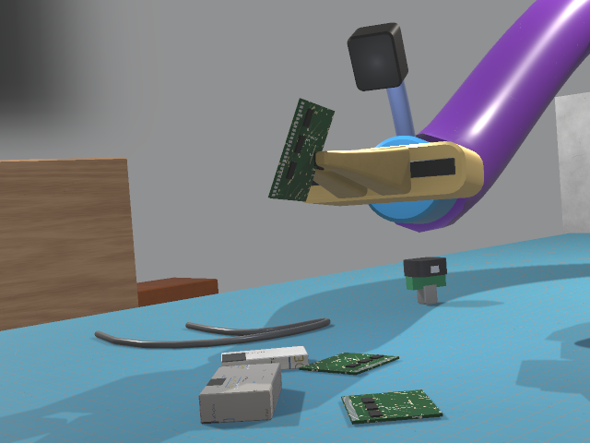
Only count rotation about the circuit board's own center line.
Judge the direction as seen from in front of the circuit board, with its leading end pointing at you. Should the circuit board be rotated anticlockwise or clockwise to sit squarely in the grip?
anticlockwise
